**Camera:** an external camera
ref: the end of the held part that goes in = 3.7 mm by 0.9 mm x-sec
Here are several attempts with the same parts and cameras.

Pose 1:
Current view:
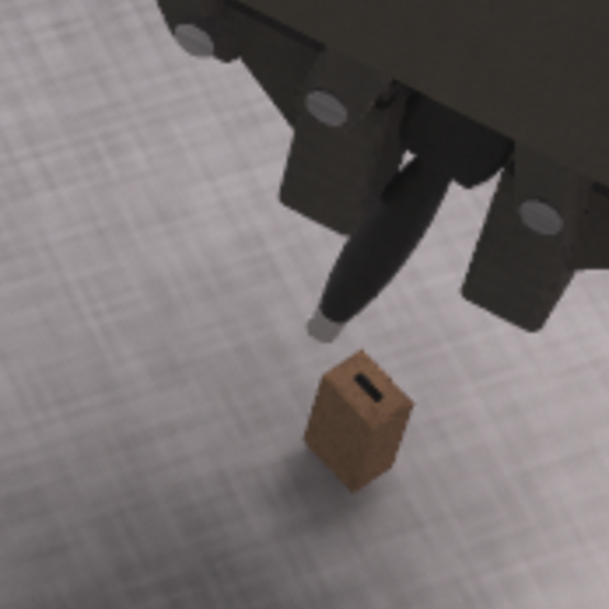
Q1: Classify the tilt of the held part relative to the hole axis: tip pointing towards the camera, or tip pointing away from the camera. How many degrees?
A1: away, 6°
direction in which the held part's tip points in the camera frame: [-0.19, 0.42, 0.89]

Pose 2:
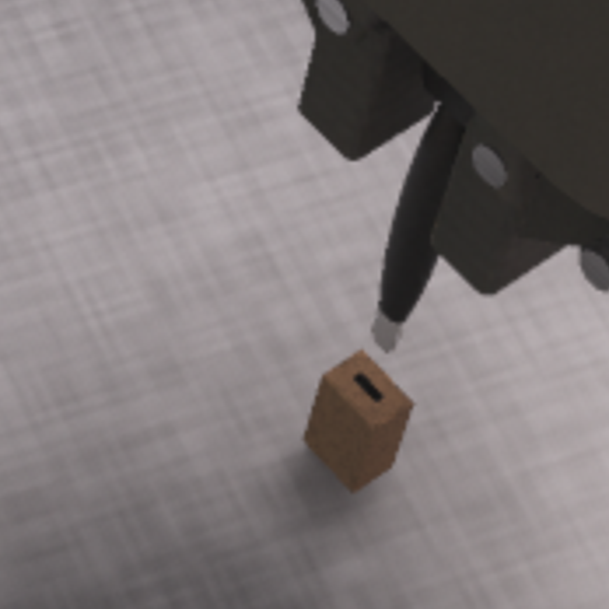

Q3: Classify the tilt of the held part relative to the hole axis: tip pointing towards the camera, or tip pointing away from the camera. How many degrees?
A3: 0°
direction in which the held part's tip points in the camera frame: [-0.08, 0.56, 0.83]
